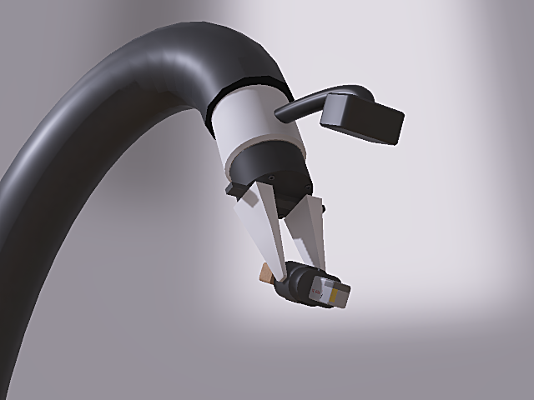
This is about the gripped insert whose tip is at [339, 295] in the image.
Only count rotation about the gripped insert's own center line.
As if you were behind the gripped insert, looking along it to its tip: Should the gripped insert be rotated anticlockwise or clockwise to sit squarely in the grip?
clockwise
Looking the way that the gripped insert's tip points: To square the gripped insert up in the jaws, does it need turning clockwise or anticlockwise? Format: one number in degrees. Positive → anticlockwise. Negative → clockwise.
-5
